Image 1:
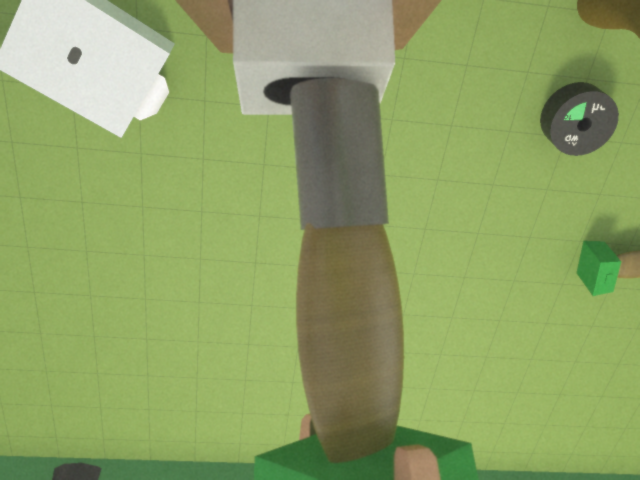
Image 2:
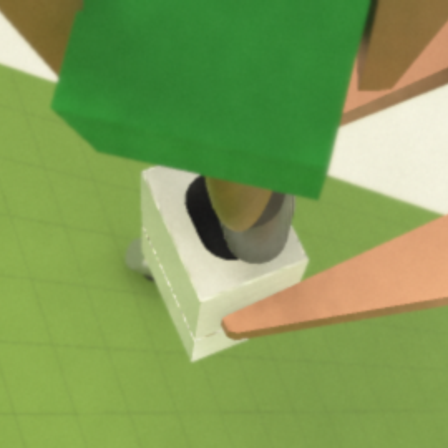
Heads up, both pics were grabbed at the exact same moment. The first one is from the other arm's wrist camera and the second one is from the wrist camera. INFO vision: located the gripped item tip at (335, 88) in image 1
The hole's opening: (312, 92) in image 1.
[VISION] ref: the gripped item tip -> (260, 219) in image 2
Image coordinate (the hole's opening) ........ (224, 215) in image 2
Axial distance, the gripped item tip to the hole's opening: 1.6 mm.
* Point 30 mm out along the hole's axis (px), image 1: (315, 259)
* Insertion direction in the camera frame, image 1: [-0.02, -0.98, 0.21]
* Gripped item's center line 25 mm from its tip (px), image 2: (252, 171)
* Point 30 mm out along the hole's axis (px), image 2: (240, 128)
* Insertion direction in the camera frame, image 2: [-0.10, 0.25, 0.96]
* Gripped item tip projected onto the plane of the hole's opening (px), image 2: (259, 223)
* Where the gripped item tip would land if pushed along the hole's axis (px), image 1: (334, 79)
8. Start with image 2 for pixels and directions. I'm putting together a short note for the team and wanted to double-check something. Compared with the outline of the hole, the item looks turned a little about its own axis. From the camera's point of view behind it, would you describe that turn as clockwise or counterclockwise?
Clockwise
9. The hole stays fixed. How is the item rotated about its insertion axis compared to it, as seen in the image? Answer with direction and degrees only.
clockwise 38 degrees
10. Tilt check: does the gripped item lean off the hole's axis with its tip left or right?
Right
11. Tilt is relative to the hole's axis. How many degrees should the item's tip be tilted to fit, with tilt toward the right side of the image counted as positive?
-7°
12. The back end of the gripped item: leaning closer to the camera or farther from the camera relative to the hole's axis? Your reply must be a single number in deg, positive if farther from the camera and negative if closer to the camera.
-10
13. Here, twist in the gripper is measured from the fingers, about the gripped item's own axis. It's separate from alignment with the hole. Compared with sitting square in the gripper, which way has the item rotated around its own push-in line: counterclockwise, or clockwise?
It has rotated clockwise, by 15 degrees.
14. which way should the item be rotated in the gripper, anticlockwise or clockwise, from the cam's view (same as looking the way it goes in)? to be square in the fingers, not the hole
anticlockwise
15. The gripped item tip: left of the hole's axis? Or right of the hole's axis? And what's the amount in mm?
6.2 mm right
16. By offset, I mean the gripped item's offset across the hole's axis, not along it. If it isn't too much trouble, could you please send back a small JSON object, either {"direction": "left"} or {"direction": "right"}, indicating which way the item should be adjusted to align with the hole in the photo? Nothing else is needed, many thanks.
{"direction": "left"}
